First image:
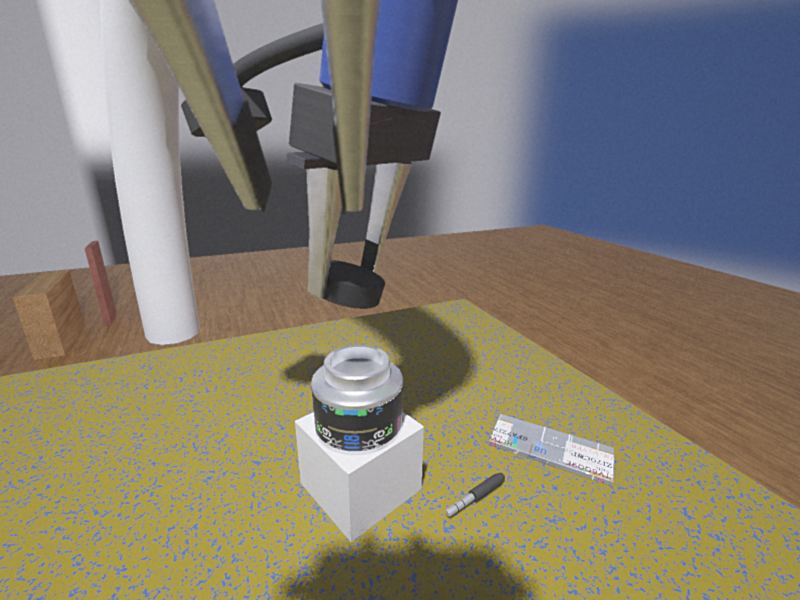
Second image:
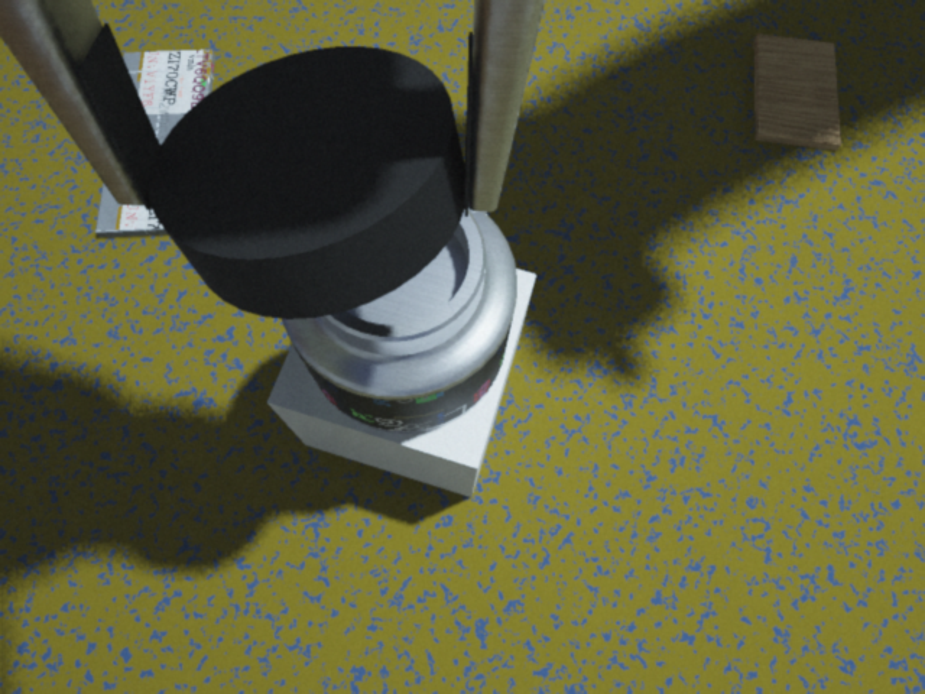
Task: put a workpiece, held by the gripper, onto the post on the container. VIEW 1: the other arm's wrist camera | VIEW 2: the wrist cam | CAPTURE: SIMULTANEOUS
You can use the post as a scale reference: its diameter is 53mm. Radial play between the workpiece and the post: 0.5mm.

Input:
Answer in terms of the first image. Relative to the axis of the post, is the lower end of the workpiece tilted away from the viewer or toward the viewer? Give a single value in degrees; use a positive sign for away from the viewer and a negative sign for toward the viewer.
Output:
0
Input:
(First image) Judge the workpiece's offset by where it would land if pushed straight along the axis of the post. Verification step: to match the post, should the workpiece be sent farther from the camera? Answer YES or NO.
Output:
NO
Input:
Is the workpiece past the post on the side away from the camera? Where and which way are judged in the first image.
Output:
Yes
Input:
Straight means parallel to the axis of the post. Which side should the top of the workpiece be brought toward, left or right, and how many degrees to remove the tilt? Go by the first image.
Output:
Left, 17°
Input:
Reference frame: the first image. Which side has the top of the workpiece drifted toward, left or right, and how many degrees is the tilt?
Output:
Right, 17°
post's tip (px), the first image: (357, 359)
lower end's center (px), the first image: (344, 292)
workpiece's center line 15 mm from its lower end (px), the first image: (349, 275)
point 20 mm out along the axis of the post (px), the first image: (356, 337)
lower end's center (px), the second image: (328, 205)
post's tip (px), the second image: (393, 254)
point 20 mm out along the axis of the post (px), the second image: (387, 217)
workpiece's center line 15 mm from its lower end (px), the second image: (302, 147)
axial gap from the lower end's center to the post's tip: 51.6 mm
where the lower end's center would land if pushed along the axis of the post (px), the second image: (360, 308)
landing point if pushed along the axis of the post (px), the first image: (346, 349)
